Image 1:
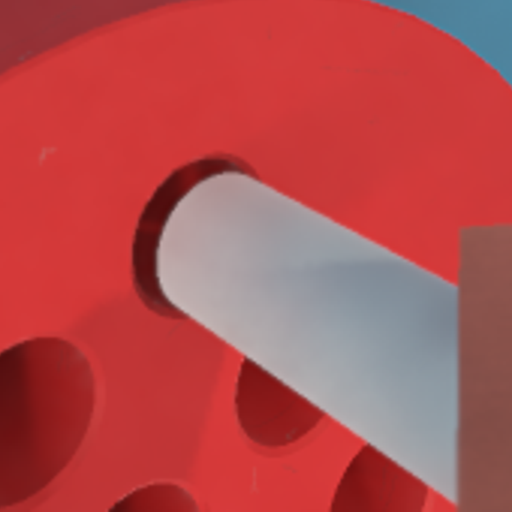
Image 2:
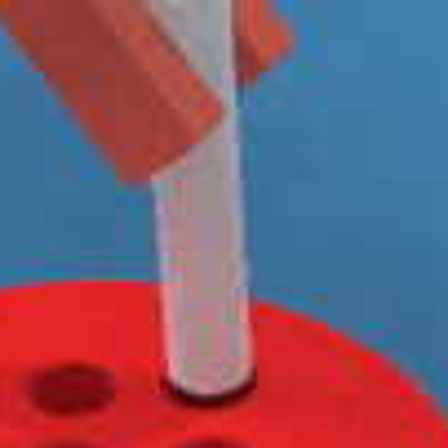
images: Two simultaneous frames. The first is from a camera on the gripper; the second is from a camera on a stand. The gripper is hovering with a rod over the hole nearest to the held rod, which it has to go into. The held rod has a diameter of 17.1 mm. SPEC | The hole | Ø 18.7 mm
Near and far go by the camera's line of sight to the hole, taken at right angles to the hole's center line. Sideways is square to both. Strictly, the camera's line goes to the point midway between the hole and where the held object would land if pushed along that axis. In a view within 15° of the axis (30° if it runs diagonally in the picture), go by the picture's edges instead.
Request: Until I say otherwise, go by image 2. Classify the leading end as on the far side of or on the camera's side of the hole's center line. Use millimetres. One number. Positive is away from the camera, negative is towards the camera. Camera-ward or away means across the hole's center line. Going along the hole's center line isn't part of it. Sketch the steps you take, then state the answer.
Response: Image 2: leading end at (210, 376), hole at (209, 380)
Image 1: leading end at (209, 237), hole at (201, 234)
Let g be the gap along the axis, d the offset away from image 2's camera, and s the offset to the right in image 2
s ≈ 0.3 mm
In image 2 it looks 0.8 mm out along the axis: 0.82 g + 0.57 d = 0.8
In image 1 it looks 1.1 mm out along the axis: 0.61 g - 0.76 d + 0.21 s = 1.1
Solving: g = 1.2 mm, d = -0.4 mm
Answer: -0.4
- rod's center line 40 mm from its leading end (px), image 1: (403, 356)
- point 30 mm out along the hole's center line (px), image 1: (337, 318)
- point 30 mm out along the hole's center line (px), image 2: (200, 254)
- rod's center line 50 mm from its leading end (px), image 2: (195, 160)
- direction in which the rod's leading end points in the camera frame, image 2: [0.02, 0.68, 0.73]
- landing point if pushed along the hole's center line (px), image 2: (210, 381)
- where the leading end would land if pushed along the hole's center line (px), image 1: (204, 234)
